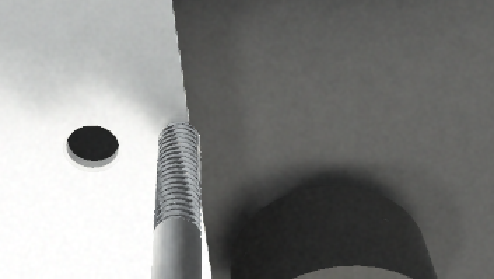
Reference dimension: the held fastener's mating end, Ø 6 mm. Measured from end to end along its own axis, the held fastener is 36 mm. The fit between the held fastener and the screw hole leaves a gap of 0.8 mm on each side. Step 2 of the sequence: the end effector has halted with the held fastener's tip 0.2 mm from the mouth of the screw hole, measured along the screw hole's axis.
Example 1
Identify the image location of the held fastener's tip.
(179, 137)
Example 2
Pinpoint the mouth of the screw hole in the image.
(92, 148)
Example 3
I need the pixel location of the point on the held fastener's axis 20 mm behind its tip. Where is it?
(176, 245)
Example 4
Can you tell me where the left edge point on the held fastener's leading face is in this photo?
(158, 136)
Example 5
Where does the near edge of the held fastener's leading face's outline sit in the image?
(180, 120)
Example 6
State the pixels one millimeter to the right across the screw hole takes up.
7.1
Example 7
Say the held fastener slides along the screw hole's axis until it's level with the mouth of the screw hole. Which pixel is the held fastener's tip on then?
(179, 136)
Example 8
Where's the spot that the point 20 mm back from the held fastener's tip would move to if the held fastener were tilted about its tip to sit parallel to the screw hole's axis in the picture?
(180, 246)
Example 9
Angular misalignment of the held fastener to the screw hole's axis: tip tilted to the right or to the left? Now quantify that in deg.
Right, 1°
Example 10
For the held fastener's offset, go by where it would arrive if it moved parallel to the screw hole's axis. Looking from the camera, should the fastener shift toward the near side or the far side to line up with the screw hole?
Far side
